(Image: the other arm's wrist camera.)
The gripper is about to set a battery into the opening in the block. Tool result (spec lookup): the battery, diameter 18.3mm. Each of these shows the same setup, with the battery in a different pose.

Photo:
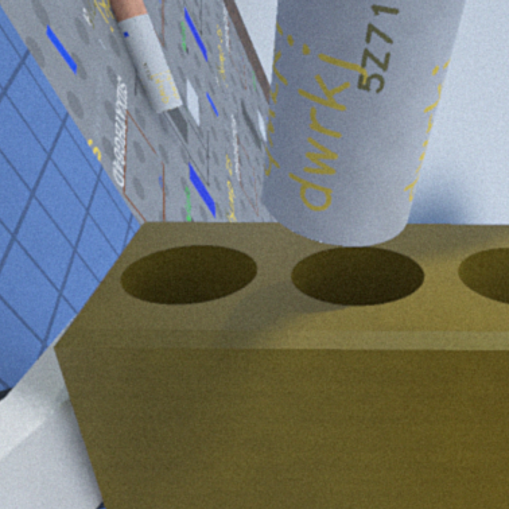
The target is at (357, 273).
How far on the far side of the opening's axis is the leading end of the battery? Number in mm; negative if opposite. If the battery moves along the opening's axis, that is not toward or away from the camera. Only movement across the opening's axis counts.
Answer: -5.4
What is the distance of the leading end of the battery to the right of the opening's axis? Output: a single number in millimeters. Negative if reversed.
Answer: -2.9
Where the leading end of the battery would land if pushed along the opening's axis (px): (337, 291)

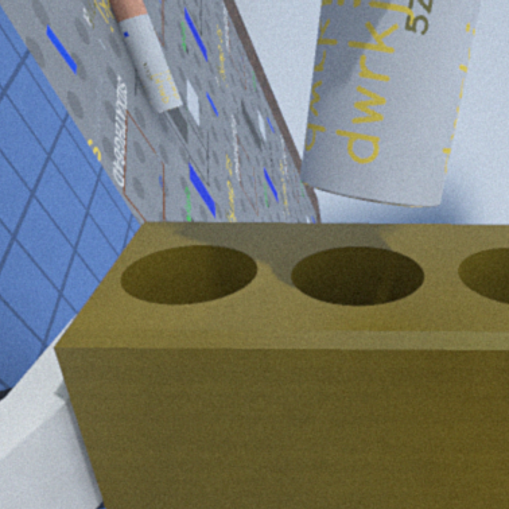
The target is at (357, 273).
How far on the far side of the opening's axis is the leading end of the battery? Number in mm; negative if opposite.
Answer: -1.8
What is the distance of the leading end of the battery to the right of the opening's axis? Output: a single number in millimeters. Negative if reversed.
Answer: 1.6
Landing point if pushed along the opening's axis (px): (368, 279)

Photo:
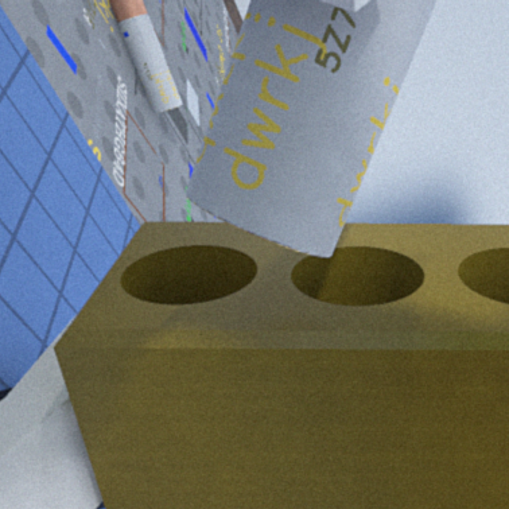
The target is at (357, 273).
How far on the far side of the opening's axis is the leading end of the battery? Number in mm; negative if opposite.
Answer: -9.4
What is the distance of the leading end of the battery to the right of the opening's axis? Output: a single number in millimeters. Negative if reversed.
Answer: -12.5
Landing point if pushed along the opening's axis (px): (267, 309)

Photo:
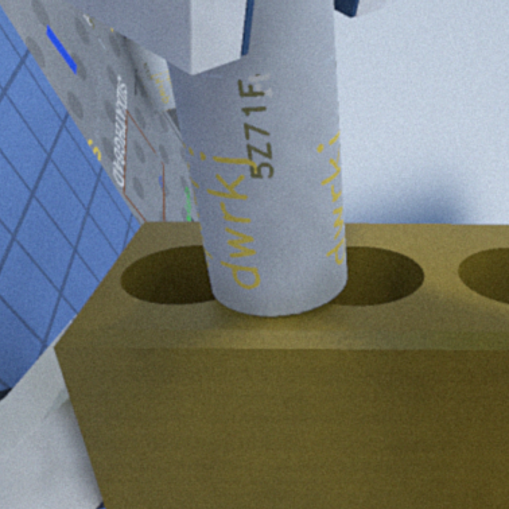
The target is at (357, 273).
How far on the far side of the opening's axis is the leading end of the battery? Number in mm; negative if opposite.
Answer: -3.2
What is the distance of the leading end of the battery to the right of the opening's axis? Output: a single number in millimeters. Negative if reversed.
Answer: -10.8
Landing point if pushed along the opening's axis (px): (280, 286)

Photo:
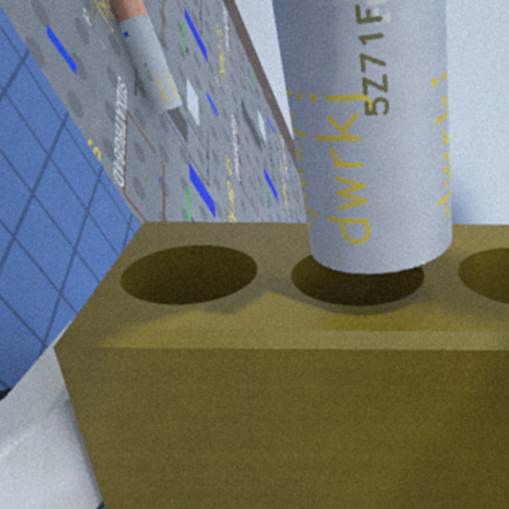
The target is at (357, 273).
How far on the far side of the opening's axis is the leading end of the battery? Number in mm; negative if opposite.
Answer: -4.9
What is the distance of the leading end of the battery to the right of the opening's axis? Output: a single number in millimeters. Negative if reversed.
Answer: 3.2
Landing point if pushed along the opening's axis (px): (380, 290)

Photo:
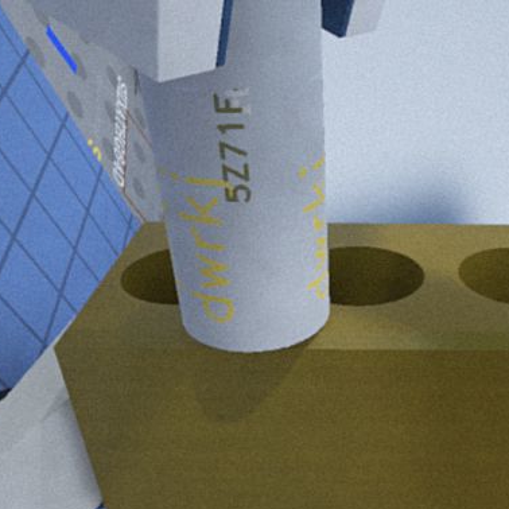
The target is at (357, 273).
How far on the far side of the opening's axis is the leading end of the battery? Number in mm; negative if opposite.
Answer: -11.1
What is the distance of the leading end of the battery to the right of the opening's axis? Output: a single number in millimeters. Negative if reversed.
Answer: -13.7
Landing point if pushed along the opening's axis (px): (257, 316)

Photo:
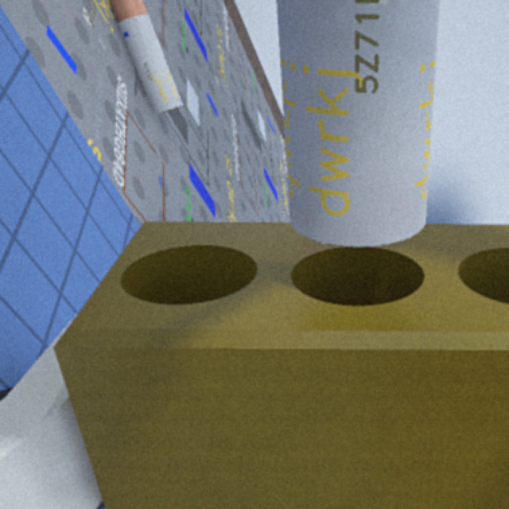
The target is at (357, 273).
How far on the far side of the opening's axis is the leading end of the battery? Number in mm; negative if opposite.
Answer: 0.0
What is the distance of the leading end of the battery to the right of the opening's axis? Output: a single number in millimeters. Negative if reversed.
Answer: 0.0
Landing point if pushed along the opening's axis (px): (357, 273)

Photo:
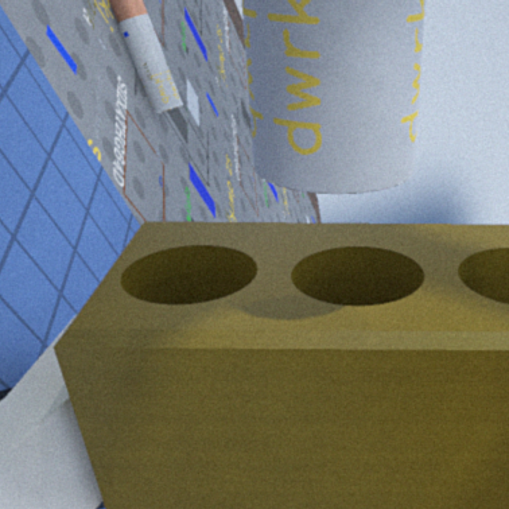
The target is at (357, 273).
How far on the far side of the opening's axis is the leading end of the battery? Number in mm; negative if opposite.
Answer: -9.2
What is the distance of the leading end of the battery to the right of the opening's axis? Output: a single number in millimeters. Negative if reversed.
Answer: -2.8
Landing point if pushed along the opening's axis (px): (337, 305)
